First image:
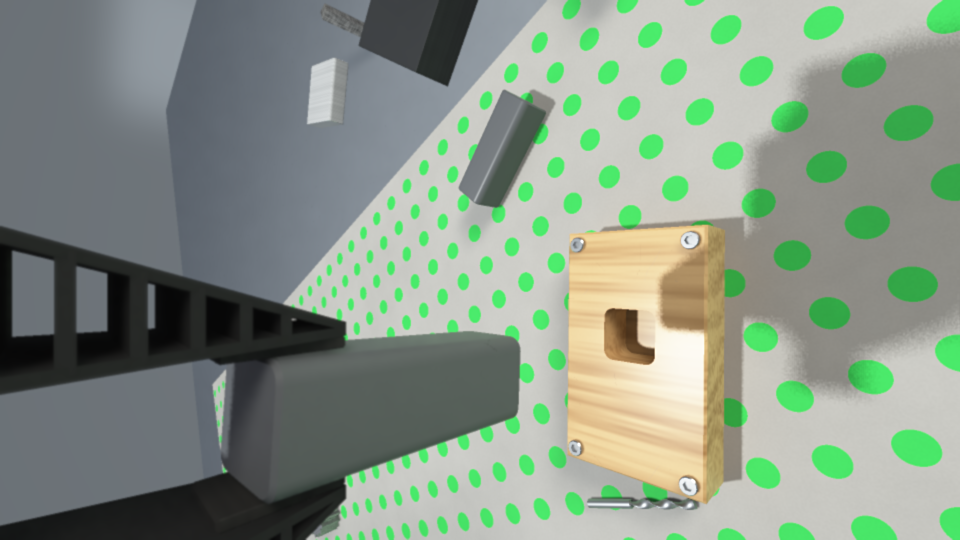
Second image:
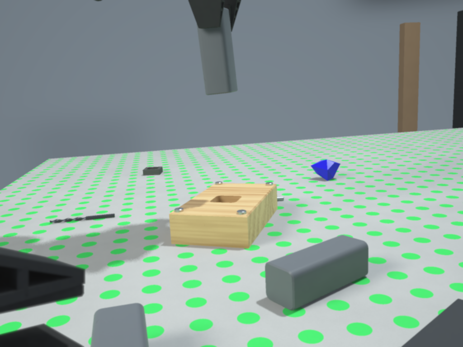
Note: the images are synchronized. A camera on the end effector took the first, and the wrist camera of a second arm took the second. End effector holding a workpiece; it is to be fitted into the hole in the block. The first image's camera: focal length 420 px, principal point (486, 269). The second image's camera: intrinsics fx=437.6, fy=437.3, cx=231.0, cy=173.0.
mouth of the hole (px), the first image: (628, 335)
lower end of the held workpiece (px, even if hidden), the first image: (489, 372)
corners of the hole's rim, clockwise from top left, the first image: (604, 307), (655, 311), (655, 366), (603, 358)
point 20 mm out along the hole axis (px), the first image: (605, 341)
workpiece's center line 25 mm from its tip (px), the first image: (417, 386)
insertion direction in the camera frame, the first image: [0.68, 0.02, 0.73]
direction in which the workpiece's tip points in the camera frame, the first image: [0.64, 0.06, 0.76]
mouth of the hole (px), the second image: (226, 199)
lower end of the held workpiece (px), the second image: (222, 93)
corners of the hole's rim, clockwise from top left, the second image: (208, 202), (217, 195), (242, 195), (235, 202)
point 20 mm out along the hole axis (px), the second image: (224, 174)
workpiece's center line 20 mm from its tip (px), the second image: (218, 66)
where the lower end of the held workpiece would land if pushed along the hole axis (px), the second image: (227, 198)
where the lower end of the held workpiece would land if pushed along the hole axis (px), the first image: (626, 339)

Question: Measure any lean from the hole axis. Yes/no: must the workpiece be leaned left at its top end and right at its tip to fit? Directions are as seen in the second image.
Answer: no

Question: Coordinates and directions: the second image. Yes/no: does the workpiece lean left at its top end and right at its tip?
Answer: yes

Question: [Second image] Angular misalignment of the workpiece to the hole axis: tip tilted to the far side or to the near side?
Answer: far side

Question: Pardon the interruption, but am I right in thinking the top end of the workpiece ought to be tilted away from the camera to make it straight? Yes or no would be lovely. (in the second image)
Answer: Yes

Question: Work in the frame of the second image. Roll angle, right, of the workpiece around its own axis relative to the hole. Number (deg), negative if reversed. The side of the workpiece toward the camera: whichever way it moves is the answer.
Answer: 0

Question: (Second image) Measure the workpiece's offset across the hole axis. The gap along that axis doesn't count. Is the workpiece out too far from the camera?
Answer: Yes

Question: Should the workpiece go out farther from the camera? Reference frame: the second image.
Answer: No

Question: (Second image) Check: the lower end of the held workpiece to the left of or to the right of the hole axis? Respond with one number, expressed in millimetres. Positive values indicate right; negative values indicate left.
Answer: +1.4
